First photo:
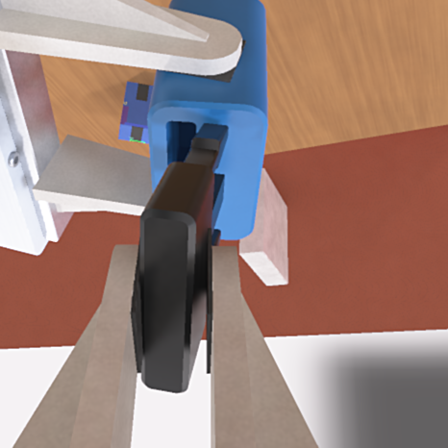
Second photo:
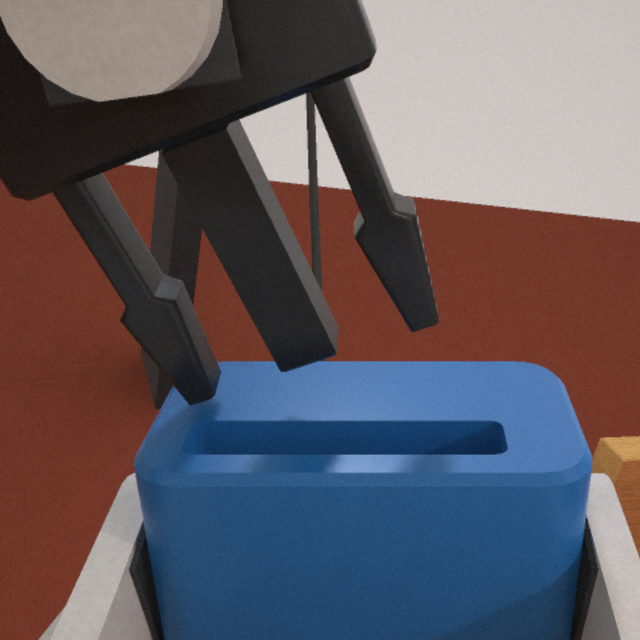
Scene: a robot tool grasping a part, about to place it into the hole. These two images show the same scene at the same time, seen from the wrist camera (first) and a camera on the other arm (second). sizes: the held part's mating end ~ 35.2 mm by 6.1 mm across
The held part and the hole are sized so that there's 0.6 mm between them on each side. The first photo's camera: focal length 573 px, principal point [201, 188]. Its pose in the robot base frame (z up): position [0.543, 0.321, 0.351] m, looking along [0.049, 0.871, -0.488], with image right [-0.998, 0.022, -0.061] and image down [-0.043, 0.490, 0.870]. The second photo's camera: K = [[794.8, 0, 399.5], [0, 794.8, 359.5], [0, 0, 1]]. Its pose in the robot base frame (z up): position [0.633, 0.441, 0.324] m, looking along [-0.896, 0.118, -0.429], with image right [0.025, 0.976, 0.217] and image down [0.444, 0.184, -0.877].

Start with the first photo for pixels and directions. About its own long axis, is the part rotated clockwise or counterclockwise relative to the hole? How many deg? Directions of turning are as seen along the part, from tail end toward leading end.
counterclockwise, 1°
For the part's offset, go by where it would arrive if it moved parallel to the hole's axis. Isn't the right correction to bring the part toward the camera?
No
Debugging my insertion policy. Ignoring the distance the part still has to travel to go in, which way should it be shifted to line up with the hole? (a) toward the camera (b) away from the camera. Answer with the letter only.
b
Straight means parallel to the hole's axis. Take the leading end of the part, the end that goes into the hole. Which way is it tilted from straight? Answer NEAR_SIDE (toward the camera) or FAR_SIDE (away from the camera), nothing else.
FAR_SIDE
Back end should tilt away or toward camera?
away
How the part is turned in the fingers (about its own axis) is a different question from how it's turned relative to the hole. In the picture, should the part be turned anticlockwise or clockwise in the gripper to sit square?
anticlockwise
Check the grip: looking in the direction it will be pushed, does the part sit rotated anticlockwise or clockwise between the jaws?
It sits rotated clockwise between the jaws.
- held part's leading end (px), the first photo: [212, 184]
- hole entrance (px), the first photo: [181, 174]
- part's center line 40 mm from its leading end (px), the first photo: [175, 283]
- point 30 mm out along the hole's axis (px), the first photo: [170, 272]
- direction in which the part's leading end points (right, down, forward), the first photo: [0.18, -0.46, 0.87]
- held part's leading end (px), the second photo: [311, 352]
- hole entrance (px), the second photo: [345, 436]
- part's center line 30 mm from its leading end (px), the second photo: [190, 115]
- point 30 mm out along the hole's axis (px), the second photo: [336, 173]
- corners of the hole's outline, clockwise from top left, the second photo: [193, 420], [501, 420], [509, 454], [178, 454]
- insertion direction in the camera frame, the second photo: [0.00, 0.90, 0.44]
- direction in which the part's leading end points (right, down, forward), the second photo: [0.34, 0.78, 0.53]
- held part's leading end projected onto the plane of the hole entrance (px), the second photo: [314, 402]
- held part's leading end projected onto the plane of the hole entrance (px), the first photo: [213, 164]
